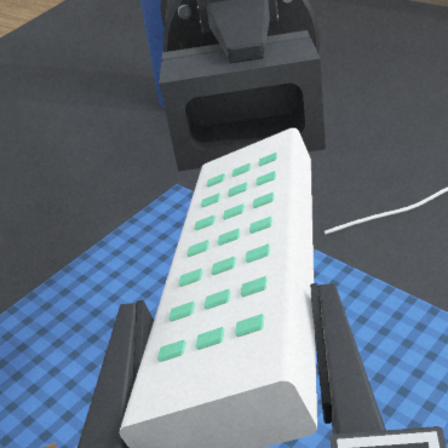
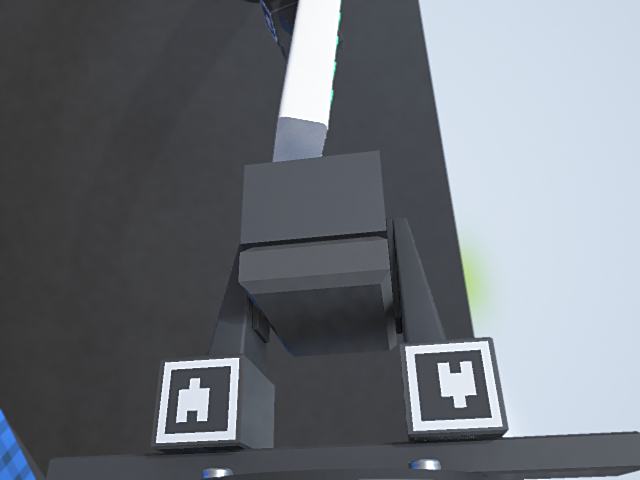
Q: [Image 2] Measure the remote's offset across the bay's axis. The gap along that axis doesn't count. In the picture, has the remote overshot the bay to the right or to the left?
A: It has overshot to the left.
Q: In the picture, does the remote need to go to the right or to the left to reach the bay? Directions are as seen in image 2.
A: It needs to go to the right.
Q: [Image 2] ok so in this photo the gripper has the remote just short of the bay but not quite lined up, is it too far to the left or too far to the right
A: too far to the left
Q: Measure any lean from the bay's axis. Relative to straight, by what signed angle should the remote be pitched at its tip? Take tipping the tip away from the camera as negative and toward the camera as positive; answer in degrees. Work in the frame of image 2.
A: -6.6°
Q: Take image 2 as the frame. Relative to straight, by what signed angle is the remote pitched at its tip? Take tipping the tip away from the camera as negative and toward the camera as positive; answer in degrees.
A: +6.6°
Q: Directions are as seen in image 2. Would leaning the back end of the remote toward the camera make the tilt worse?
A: No
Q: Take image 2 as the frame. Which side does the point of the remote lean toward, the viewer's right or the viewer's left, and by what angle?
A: The viewer's left, 5.7°
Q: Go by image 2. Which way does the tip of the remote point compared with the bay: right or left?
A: Left
